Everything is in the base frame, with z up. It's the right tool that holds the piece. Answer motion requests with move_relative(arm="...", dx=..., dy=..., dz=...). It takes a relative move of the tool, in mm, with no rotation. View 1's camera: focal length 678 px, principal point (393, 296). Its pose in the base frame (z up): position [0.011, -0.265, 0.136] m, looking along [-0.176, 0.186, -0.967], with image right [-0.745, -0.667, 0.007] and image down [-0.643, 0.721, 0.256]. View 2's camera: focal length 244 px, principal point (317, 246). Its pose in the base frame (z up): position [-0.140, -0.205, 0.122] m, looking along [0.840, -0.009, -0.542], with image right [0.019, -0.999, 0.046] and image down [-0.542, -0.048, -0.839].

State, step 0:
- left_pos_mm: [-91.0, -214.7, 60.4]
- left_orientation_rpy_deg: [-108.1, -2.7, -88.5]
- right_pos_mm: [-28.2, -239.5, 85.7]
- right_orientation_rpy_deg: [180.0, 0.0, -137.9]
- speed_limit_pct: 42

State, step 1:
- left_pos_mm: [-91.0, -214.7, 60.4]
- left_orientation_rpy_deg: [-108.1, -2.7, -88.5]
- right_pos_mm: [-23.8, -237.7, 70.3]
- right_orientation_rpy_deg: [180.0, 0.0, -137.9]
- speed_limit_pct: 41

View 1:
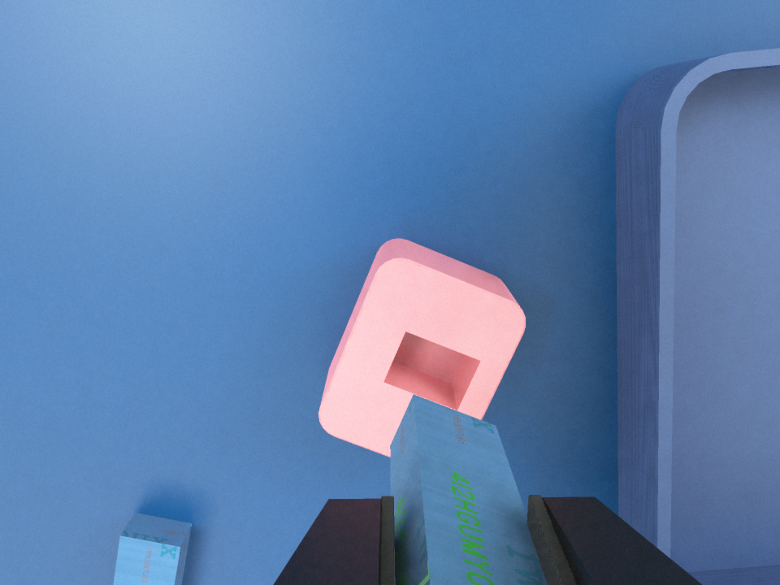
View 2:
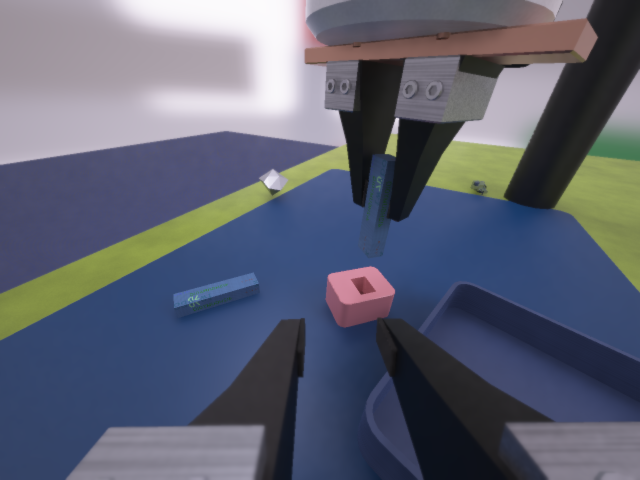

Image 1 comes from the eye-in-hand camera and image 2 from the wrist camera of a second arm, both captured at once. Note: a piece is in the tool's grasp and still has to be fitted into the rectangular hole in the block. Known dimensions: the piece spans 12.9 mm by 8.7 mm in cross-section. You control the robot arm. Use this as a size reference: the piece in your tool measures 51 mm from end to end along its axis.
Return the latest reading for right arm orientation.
[180.0, 0.0, -137.9]

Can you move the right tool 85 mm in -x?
move_relative(arm="right", dx=-85.0, dy=0.0, dz=0.0)

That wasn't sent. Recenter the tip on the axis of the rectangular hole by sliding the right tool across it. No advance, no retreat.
move_relative(arm="right", dx=-0.1, dy=0.1, dz=0.0)
